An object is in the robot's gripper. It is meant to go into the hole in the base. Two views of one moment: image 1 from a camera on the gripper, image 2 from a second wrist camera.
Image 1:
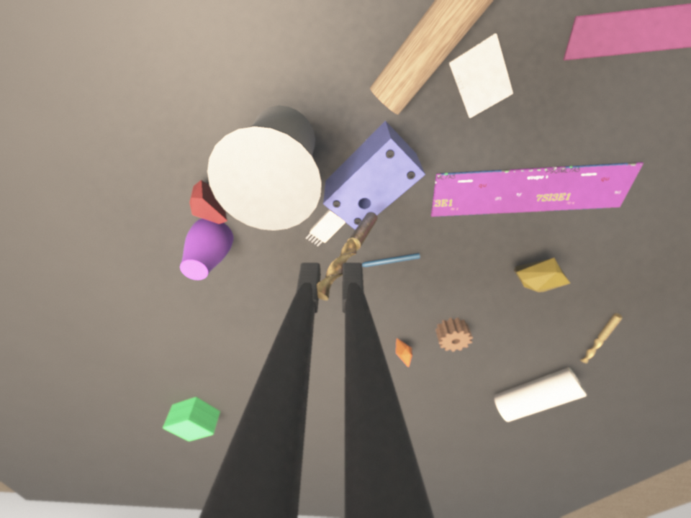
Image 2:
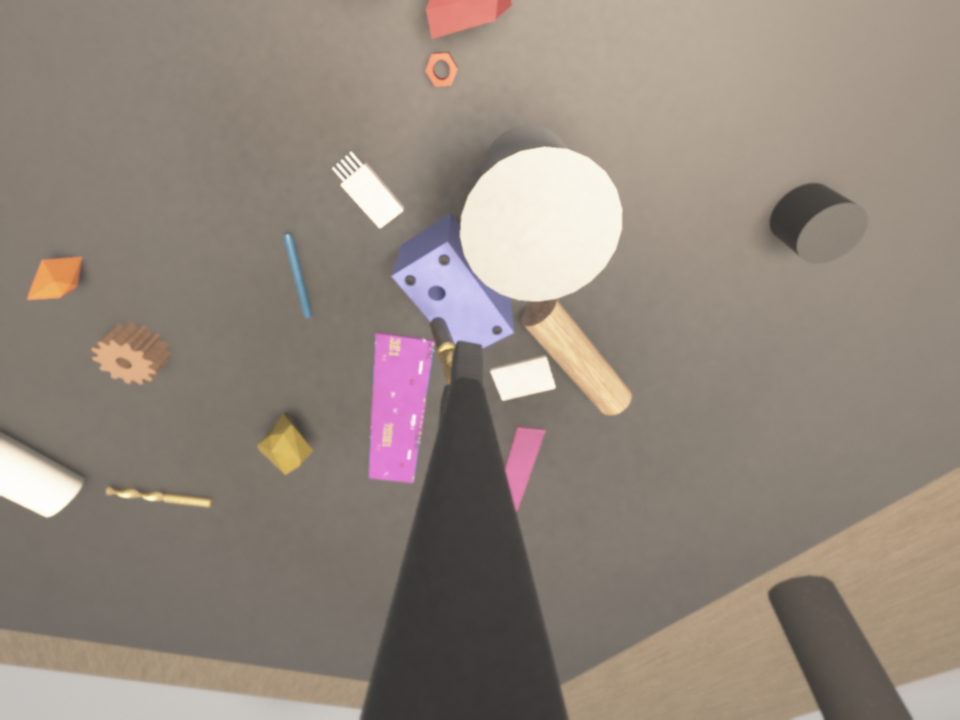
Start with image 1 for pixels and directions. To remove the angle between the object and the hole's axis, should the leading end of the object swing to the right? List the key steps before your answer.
Leading end at (371, 217)
50 mm back along its center line: (339, 266)
If it were straight, that would be at (379, 281)
The difference has a component of 37.9 px to the left
At about 2.42 px/mm, that's 37.9 / 2.42 = 15.7 mm
Its tail end leans asin(15.7 / 50) = 18° that way, so its leading end points to the right
So: No
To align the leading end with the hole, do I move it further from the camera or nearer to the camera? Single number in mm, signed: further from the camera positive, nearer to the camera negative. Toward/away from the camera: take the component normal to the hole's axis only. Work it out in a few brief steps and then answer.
Image 1: leading end at (371, 217), hole at (364, 203)
Image 2: leading end at (437, 324), hole at (436, 293)
Let g be the gap along the axis, d the offset away from image 1's camera, and s the offset to the right in image 1
s ≈ 3.2 mm
In image 1 it looks 7.4 mm out along the axis: 0.5 g + 0.87 d - 0.01 s = 7.4
In image 2 it looks 2.1 mm across the axis (right is positive): -1.0 d + 0.07 s = 2.1
Solving: g = 18.1 mm, d = -1.9 mm
So: 1.9
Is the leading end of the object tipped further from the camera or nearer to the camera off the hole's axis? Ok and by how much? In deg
Further, 10°
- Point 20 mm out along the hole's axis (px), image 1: (366, 222)
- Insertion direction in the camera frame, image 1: [0.00, -0.64, 0.77]
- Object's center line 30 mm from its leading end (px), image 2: (447, 351)
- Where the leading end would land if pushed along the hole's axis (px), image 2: (440, 300)
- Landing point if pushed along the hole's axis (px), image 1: (369, 200)
